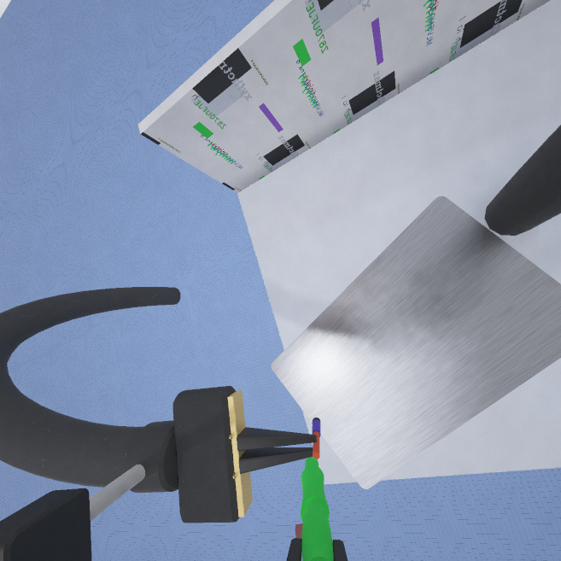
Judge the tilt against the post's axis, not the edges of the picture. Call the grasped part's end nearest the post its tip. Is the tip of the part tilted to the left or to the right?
The tip is tilted to the left.
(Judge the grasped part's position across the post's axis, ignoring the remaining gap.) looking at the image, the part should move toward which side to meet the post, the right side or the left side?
the right side
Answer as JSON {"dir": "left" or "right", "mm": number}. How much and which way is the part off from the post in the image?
{"dir": "left", "mm": 3.6}
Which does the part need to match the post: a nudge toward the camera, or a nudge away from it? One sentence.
It needs a nudge away from the camera.
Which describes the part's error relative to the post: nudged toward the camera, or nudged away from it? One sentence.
It's nudged toward the camera.
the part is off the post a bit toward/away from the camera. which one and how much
toward, 1.6 mm
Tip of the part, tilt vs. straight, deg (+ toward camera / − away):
-5°
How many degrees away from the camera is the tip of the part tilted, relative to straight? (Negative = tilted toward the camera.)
5°
